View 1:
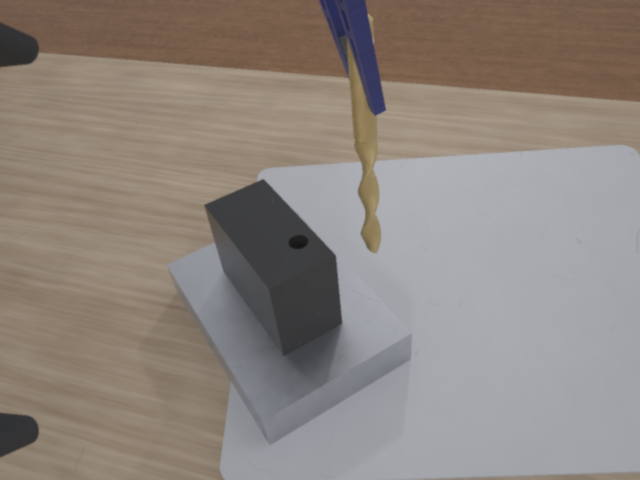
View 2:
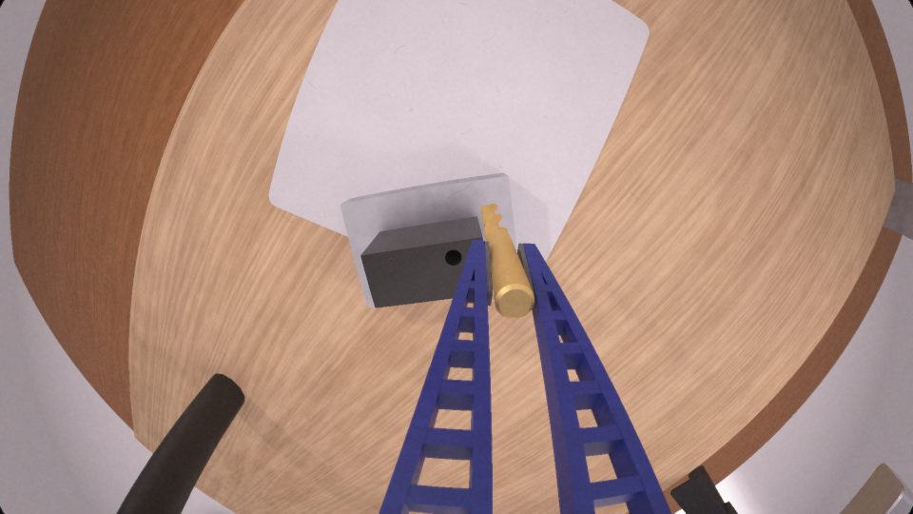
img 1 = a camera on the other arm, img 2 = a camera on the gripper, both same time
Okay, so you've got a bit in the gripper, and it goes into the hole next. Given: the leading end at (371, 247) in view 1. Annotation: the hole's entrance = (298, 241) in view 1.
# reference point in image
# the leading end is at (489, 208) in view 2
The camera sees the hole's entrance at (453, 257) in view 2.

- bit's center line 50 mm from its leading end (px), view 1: (367, 163)
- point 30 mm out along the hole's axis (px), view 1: (291, 196)
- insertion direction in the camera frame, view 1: [0.08, 0.72, 0.69]
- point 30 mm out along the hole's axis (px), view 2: (452, 277)
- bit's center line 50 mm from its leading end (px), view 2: (495, 231)
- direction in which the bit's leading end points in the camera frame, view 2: [0.04, -0.35, 0.94]
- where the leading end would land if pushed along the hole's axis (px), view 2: (489, 208)
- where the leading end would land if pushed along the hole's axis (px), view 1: (371, 247)

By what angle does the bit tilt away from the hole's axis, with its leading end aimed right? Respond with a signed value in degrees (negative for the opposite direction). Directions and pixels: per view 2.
2

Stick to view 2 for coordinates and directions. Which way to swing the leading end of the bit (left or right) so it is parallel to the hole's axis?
left

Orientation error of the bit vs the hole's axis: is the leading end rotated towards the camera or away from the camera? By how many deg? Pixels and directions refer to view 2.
0°

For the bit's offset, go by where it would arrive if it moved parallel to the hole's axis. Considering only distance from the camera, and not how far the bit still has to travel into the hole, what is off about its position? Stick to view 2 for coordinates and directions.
It is too close to the camera

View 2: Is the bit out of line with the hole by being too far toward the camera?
Yes

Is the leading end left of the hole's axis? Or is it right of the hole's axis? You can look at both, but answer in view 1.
right
